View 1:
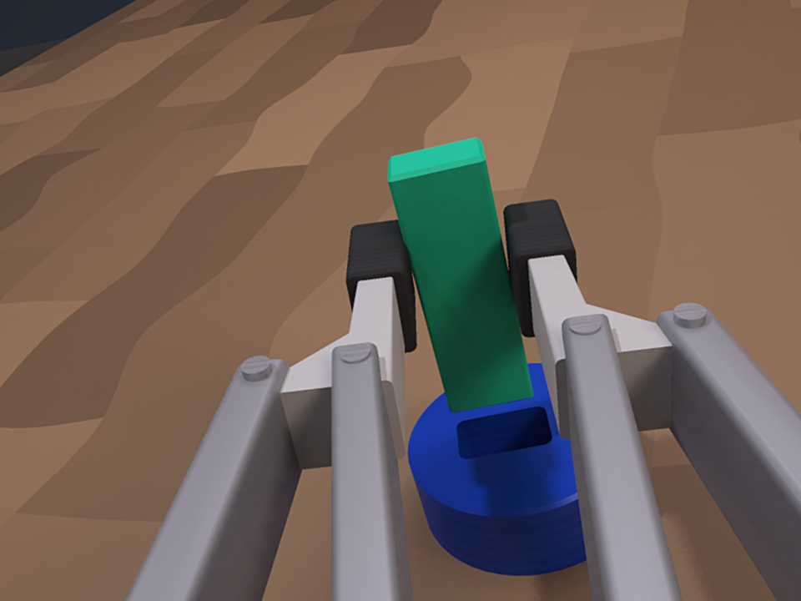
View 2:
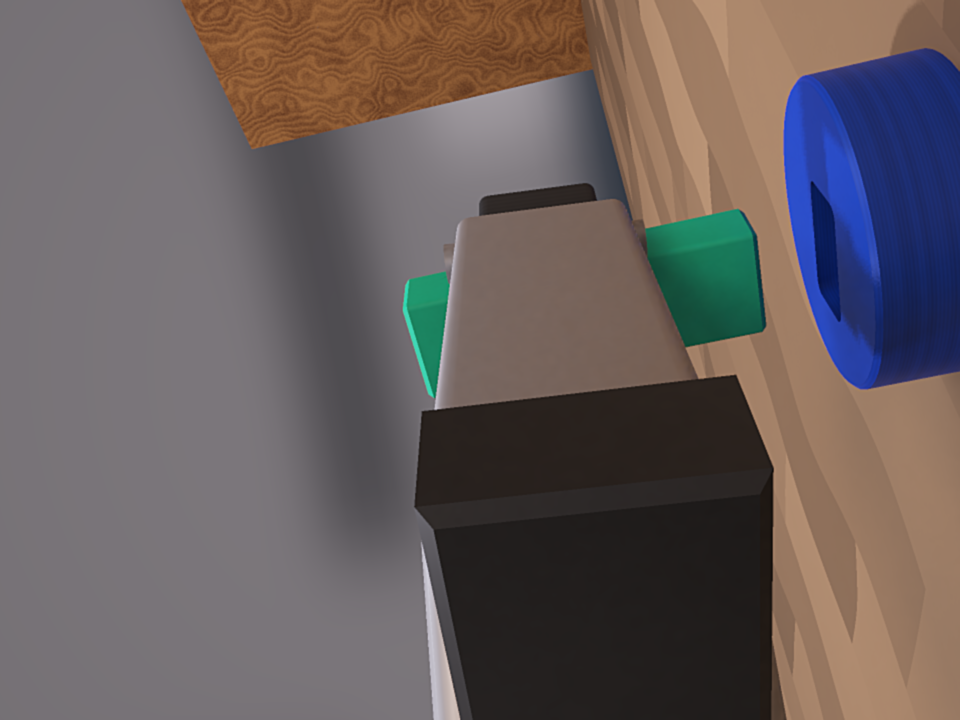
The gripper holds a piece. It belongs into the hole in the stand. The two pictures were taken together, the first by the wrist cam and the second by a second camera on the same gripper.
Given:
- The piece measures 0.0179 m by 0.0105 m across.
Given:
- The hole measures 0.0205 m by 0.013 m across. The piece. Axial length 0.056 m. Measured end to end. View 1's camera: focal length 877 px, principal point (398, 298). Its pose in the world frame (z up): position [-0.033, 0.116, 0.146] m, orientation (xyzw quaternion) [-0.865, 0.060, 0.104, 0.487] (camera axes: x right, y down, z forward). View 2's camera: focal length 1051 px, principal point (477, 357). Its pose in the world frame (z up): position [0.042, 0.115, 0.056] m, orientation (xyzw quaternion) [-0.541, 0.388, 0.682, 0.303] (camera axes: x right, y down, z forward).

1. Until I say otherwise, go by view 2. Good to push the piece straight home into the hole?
Yes. It's lined up and straight, so slide it straight in.
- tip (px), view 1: (490, 392)
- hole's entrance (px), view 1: (503, 432)
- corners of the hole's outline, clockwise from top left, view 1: (455, 421), (544, 404), (553, 443), (459, 460)
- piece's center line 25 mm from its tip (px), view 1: (467, 296)
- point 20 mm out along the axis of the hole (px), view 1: (486, 360)
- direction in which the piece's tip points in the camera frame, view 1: [0.24, 0.83, 0.51]
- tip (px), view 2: (755, 269)
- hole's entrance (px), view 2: (825, 251)
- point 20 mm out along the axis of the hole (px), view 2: (699, 278)
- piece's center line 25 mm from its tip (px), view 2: (600, 301)
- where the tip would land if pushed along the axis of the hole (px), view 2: (824, 254)
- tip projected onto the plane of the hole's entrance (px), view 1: (499, 431)
